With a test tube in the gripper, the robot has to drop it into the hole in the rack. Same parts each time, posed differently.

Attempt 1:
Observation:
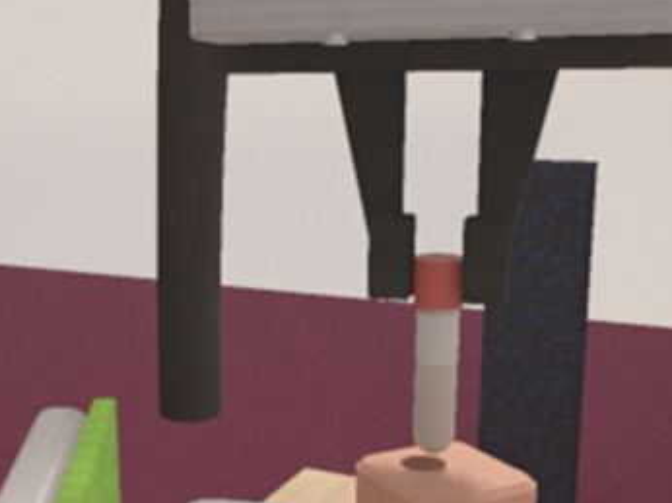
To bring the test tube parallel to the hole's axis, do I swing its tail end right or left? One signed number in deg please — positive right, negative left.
0
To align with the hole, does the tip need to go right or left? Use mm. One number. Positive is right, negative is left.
-2.1
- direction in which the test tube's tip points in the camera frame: [0.00, 0.97, 0.23]

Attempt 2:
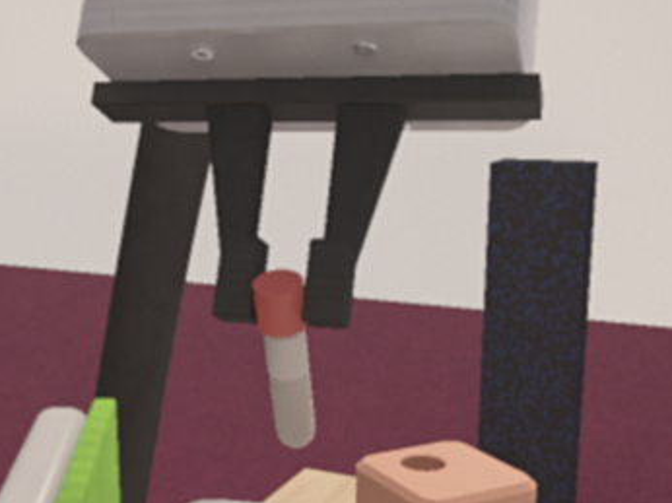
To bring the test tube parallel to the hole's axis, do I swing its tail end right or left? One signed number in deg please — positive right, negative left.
4
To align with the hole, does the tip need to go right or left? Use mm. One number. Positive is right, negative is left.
27.9
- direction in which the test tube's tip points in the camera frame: [0.11, 0.83, 0.54]

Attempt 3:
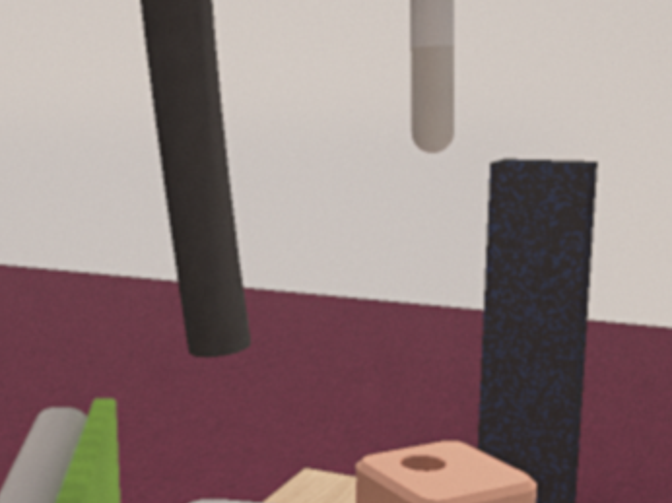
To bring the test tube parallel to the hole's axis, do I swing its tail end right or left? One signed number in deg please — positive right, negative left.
2
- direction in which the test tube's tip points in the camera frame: [0.04, 0.98, 0.22]

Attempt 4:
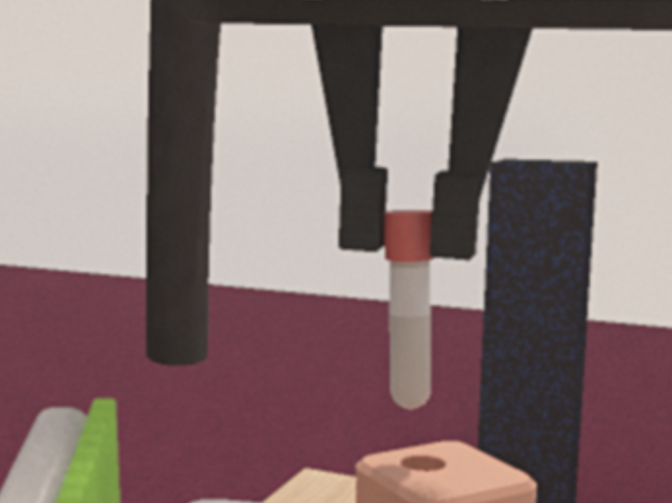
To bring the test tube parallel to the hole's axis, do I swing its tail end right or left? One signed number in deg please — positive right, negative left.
2
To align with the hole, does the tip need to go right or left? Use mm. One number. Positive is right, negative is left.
3.1
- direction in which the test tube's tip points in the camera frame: [0.03, 0.99, 0.17]

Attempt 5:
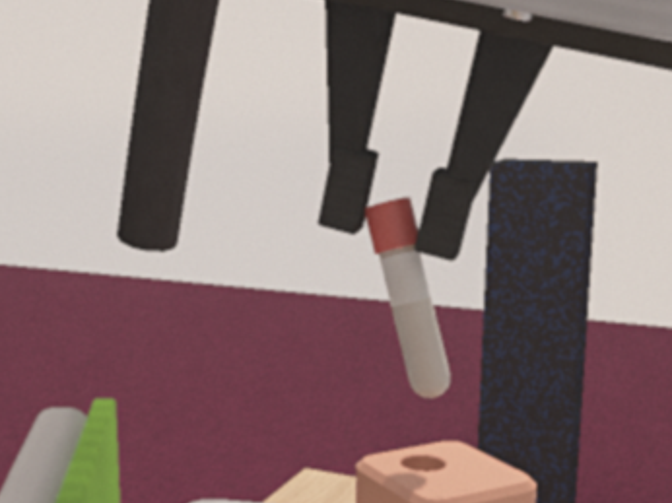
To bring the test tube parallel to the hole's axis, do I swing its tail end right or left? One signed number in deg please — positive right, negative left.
15
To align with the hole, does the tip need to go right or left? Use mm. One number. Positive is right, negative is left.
-2.0
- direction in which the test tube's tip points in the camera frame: [0.24, 0.97, -0.01]

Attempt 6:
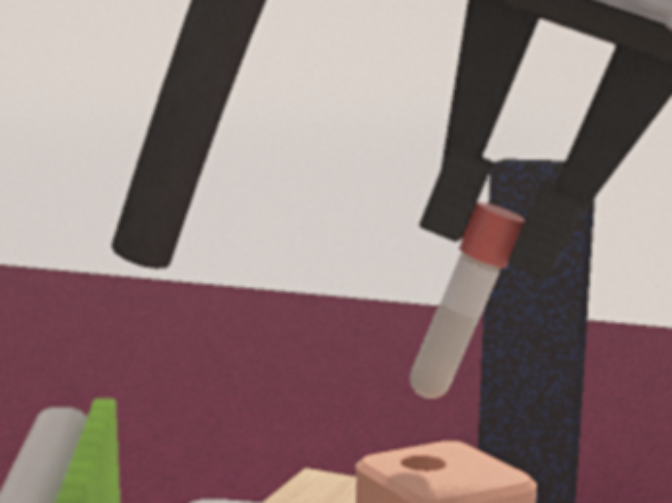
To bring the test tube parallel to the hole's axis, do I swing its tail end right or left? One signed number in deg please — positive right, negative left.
-20
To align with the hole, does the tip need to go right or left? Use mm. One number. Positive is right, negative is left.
0.4
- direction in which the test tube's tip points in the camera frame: [-0.33, 0.90, 0.29]

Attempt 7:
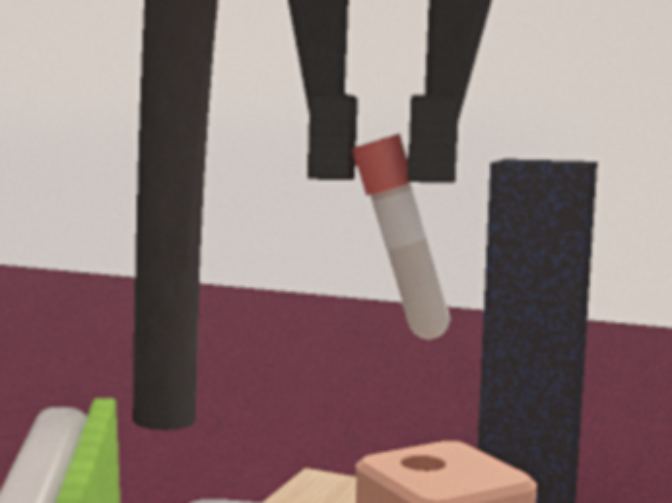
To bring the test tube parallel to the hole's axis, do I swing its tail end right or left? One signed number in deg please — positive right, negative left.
18
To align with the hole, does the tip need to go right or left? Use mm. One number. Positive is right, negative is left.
-1.5
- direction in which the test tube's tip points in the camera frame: [0.30, 0.94, 0.14]
